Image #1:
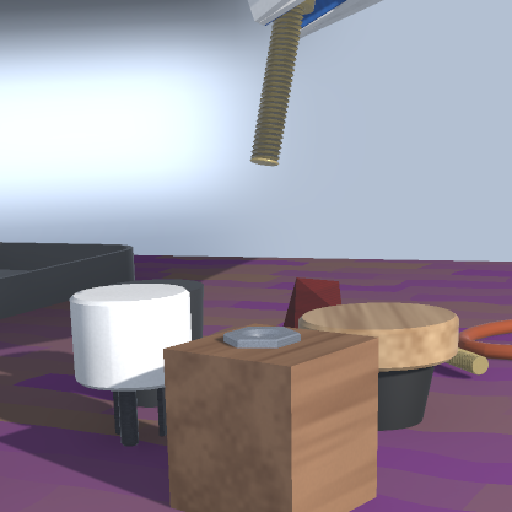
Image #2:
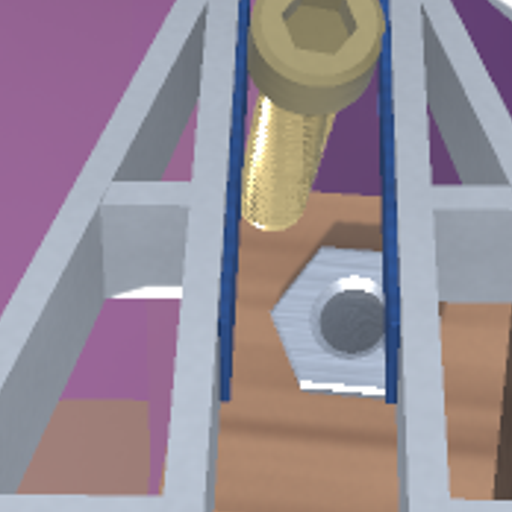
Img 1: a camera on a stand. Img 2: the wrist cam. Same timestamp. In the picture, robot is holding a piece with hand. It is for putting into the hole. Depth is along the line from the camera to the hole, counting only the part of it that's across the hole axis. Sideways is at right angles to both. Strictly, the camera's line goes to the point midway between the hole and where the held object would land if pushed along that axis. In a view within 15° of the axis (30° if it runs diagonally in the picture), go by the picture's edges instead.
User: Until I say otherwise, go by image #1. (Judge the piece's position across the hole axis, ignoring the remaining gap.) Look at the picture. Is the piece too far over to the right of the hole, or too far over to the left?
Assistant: right

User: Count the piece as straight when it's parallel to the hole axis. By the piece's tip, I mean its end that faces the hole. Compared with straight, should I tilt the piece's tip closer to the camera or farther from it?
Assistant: Farther from the camera.

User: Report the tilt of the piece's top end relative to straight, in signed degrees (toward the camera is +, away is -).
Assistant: -11°

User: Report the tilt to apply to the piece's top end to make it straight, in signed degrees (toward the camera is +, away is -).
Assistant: +11°

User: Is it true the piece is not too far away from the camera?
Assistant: Yes

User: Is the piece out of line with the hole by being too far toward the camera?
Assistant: Yes

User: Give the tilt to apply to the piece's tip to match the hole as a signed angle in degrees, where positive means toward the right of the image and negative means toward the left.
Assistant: +11°

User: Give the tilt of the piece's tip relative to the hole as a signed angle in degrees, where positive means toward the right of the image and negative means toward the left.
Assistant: -11°
